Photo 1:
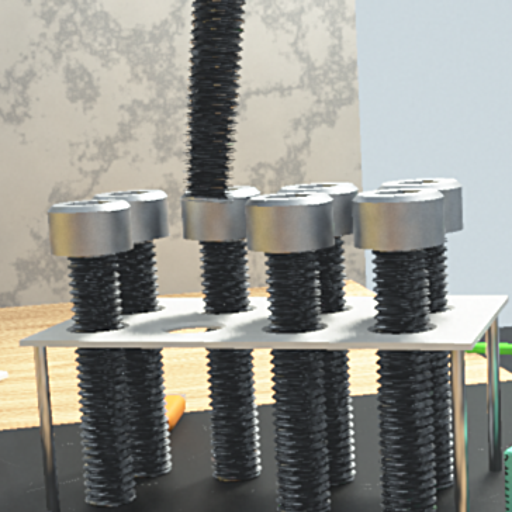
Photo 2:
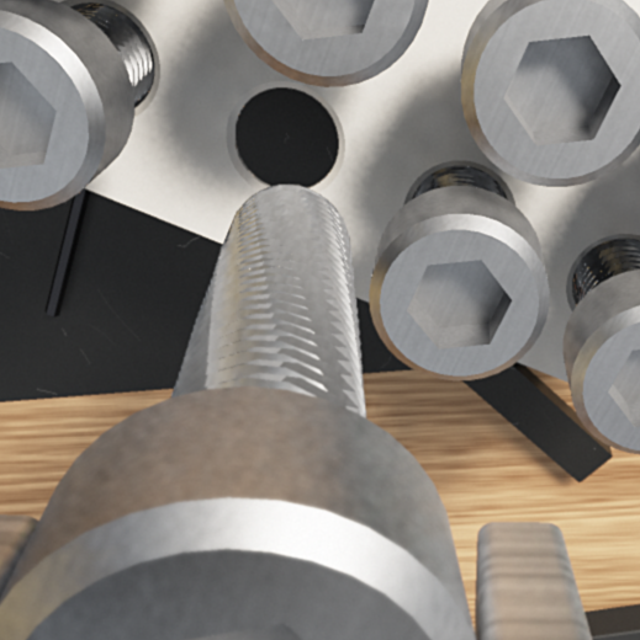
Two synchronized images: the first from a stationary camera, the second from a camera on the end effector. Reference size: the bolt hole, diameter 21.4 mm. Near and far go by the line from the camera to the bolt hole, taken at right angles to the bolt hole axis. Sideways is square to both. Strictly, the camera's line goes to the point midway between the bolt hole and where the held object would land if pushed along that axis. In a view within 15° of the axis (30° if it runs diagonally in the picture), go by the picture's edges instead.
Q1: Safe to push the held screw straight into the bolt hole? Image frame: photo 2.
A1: No. Tilt the held screw's rear end 3.9 degrees left and 7.8 degrees away from the camera, pivoting on its tip. Move the held screw 8.7 mm left. Then guide it straight in.
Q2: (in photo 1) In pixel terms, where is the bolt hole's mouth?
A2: [193, 327]
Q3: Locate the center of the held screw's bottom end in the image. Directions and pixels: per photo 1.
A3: [206, 202]
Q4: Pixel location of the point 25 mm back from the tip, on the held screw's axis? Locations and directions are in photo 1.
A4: [211, 131]
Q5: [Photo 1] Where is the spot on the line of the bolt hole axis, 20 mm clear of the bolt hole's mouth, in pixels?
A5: [190, 273]
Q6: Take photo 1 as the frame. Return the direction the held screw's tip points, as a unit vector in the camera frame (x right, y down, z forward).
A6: [-0.06, 0.99, 0.09]
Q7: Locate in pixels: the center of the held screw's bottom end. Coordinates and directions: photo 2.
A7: [289, 241]
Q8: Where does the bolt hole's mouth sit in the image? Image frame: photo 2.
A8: [285, 142]
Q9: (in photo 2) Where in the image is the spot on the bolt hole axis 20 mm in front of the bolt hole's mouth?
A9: [269, 169]
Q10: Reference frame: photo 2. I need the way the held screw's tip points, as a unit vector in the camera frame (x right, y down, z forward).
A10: [-0.13, -0.41, 0.90]
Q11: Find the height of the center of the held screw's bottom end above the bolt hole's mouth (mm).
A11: 46.2
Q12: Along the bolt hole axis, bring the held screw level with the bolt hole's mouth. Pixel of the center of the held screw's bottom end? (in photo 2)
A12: [323, 165]
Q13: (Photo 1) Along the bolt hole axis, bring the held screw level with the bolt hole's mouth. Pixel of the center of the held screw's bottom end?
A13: [214, 328]
